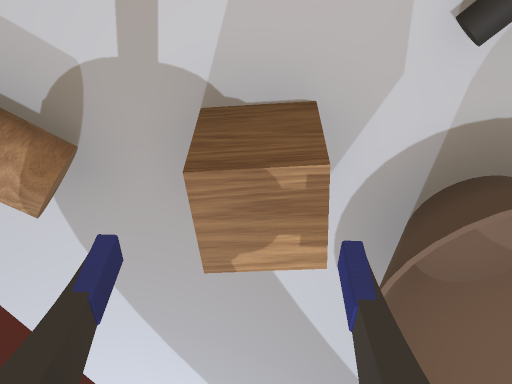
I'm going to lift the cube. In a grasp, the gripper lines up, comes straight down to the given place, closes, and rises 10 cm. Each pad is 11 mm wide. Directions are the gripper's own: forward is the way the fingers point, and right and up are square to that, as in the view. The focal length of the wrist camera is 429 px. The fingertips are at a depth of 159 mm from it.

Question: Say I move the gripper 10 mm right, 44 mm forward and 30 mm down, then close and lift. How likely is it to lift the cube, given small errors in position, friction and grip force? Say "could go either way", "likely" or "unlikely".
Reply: likely

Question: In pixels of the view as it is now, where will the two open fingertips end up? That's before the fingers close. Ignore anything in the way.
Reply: (176, 230) and (339, 234)

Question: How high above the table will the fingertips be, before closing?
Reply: 39 mm

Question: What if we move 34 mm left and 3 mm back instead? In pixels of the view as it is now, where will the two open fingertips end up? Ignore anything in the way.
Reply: (25, 251) and (247, 257)

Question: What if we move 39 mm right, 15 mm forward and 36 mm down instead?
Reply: (230, 284) and (411, 288)

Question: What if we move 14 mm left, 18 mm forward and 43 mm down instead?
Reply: (117, 287) and (291, 292)
